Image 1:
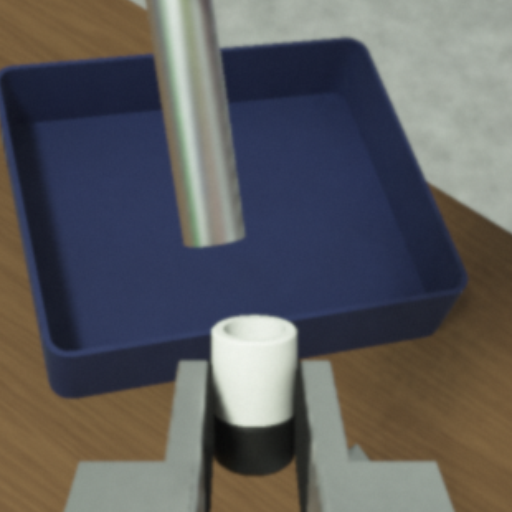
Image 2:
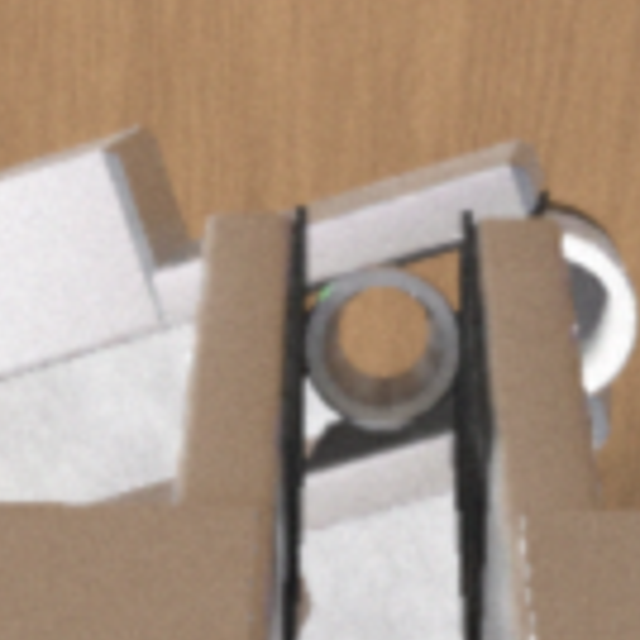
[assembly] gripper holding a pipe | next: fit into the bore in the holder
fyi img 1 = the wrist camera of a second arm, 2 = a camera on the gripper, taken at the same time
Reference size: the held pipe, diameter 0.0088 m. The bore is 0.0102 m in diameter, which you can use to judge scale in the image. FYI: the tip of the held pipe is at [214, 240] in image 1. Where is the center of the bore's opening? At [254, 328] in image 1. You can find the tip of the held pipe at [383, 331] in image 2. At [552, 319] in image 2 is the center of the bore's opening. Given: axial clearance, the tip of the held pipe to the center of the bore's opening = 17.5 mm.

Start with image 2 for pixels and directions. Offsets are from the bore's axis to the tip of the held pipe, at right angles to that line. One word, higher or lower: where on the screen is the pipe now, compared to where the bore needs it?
higher

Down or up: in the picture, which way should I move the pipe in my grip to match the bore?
down

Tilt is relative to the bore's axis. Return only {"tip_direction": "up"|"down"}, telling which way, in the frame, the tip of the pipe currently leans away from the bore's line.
{"tip_direction": "down"}
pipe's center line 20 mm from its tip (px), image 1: [193, 94]
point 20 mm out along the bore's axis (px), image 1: [254, 205]
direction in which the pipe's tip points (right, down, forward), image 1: [0.14, 0.94, 0.30]
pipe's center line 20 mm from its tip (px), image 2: [383, 336]
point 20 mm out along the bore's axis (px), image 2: [562, 363]
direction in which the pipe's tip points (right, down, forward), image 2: [0.00, 0.02, 1.00]
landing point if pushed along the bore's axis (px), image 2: [390, 295]
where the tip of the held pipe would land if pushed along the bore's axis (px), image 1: [216, 354]

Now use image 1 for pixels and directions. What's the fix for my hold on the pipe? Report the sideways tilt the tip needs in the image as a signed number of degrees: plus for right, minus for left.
-7.5°

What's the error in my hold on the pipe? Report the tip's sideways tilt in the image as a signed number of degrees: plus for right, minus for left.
7.5°
